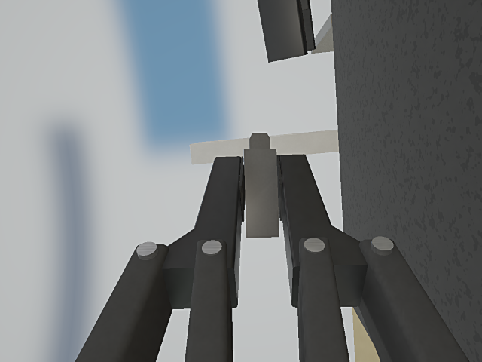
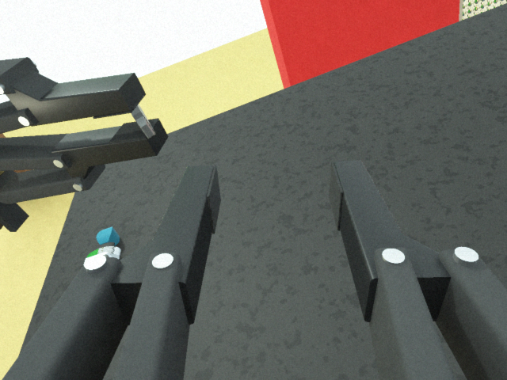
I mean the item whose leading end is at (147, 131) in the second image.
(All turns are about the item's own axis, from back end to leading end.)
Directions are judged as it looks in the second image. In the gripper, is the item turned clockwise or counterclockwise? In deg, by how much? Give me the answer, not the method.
5 degrees counterclockwise
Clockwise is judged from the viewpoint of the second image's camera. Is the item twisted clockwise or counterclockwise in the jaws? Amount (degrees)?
5 degrees counterclockwise
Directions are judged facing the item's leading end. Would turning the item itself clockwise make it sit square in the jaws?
yes
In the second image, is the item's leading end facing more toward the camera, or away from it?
toward
